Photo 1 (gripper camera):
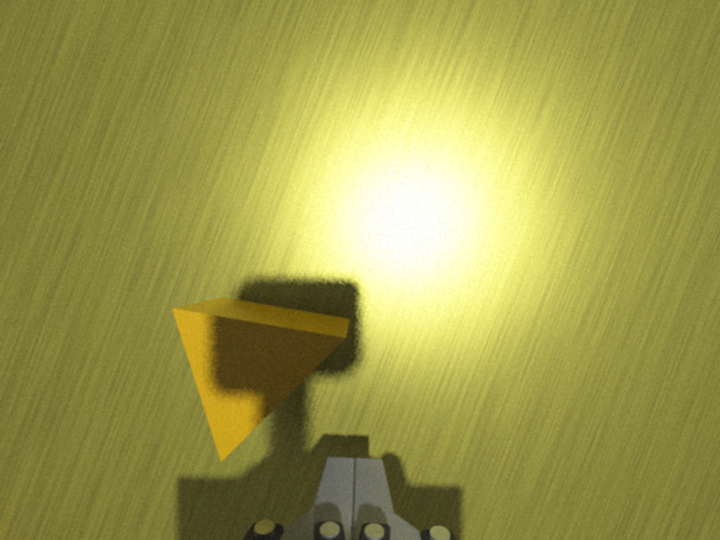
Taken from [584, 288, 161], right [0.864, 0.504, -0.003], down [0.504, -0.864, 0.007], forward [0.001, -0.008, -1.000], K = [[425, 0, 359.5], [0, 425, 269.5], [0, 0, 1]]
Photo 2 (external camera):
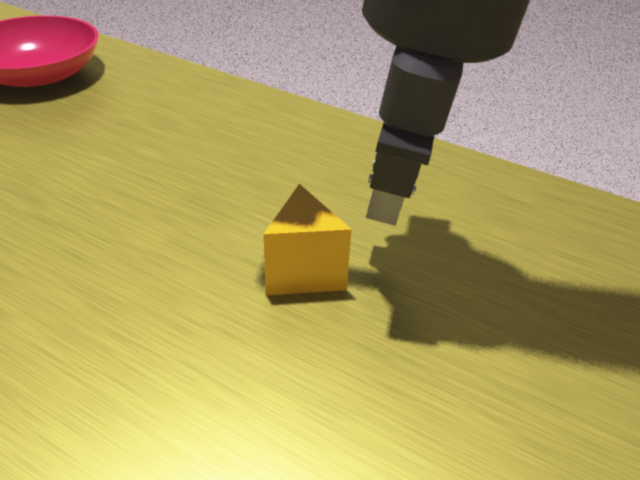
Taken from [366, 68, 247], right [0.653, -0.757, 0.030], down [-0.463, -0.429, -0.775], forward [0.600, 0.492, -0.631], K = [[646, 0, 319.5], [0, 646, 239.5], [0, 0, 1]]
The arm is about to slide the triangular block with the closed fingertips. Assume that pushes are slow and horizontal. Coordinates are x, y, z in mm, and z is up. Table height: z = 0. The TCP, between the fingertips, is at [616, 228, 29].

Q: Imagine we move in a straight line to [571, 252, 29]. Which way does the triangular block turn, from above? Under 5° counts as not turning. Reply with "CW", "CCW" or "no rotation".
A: CCW
